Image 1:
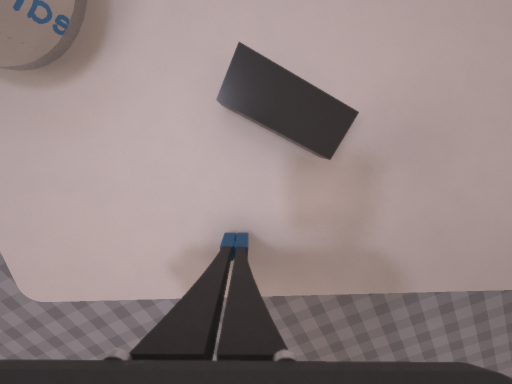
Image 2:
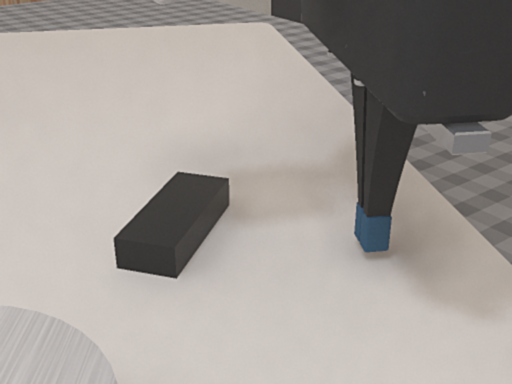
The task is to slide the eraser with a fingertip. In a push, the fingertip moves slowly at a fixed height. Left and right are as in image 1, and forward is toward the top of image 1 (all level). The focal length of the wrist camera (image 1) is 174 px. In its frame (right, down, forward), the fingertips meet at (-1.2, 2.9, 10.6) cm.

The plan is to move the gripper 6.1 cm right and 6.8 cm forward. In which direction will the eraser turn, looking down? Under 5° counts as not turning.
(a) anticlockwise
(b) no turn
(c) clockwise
a
